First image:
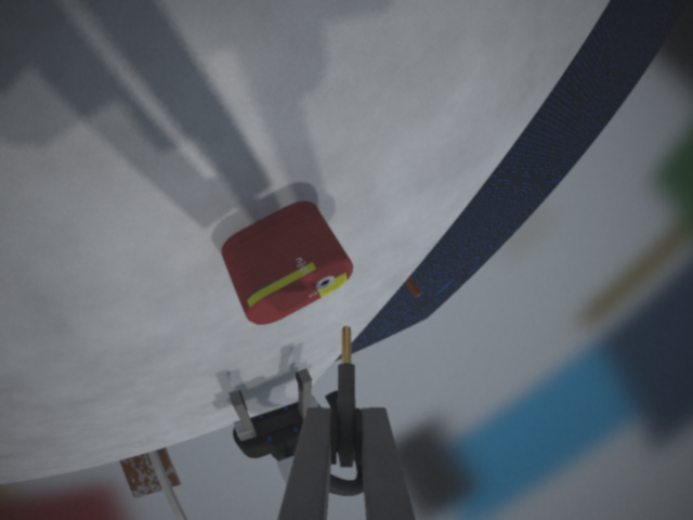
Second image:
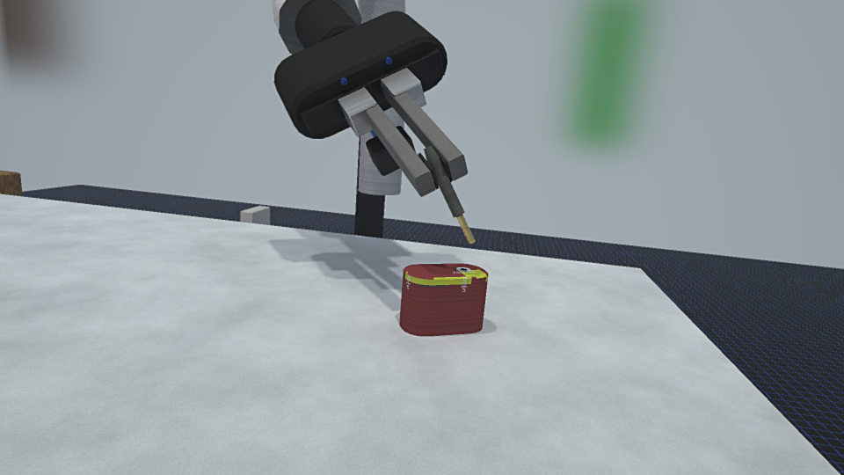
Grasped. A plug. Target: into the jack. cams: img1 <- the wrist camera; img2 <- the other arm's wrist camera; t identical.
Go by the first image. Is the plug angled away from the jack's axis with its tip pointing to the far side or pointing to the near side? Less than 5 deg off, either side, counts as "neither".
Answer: Far side

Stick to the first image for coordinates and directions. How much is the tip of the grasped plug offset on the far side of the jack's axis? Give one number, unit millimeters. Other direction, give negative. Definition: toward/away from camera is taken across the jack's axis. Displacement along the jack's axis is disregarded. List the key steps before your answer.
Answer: The first image: tip at (346, 327), jack at (325, 282)
The second image: tip at (472, 242), jack at (463, 269)
Let g be the gap along the axis, d the offset away from the first image's camera, and s the offset to the right in the first image
s ≈ -1.6 mm
In the first image it looks 21.5 mm out along the axis: 0.92 g + 0.39 d = 21.5
In the second image it looks 15.6 mm out along the axis: 0.96 g - 0.24 d + 0.13 s = 15.6
Solving: g = 19.0 mm, d = 10.2 mm
Final answer: 10.2

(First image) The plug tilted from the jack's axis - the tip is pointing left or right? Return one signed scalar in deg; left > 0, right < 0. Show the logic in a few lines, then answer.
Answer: Tip at (346, 327)
50 mm back along its center line: (346, 442)
If it were straight, that would be at (405, 426)
The difference has a component of 56.7 px left
At about 2.54 px/mm, that's 56.7 / 2.54 = 22.3 mm
Its rear end leans asin(22.3 / 50) = 26° that way, so its tip points right
Final answer: -26
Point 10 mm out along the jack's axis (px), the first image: (336, 301)
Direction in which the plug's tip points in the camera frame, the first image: [0.00, -0.79, 0.62]
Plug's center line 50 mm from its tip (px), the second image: (434, 163)
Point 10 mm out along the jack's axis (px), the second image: (465, 253)
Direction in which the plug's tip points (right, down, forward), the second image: [0.43, 0.89, 0.16]
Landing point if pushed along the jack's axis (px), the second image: (469, 274)
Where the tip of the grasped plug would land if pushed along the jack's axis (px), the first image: (326, 291)
